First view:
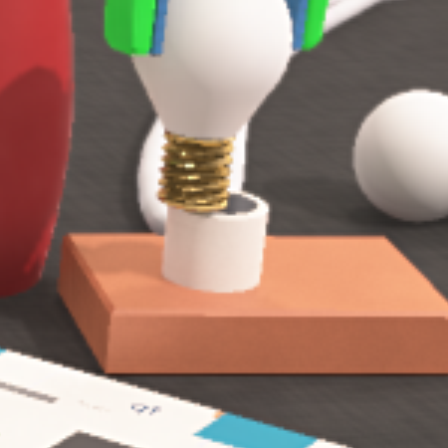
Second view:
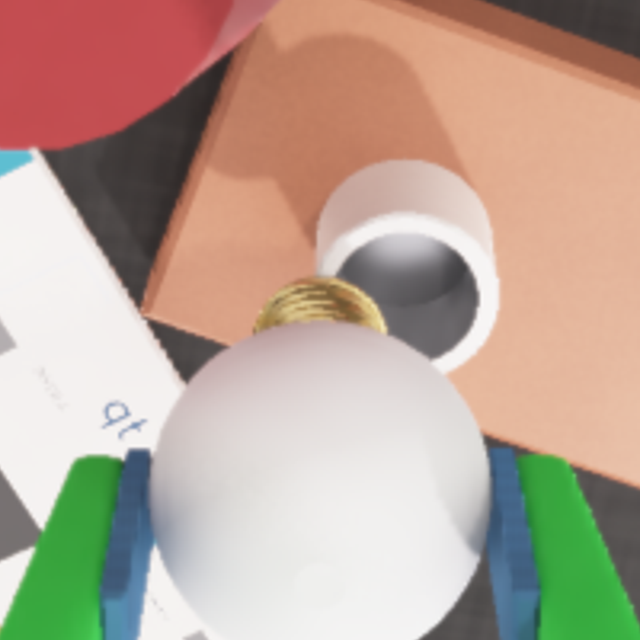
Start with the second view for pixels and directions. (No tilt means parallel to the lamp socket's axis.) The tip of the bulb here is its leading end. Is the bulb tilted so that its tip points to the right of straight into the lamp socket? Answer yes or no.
no
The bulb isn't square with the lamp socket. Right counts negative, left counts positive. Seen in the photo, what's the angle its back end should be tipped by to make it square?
2°
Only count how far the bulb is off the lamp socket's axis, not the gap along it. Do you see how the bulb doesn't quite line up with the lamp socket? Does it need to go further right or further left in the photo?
It needs to go further right.
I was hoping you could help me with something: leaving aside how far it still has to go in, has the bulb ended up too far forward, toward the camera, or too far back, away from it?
back
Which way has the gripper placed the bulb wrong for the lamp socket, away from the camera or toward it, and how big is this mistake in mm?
Away from the camera, 3.4 mm.
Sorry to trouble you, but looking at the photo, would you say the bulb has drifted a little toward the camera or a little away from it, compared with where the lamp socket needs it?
away
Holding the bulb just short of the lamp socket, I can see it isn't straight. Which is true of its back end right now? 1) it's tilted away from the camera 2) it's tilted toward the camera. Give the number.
2
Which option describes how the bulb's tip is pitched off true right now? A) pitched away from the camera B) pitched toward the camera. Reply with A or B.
A
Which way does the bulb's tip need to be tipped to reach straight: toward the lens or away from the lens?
Toward the lens, by 2°.
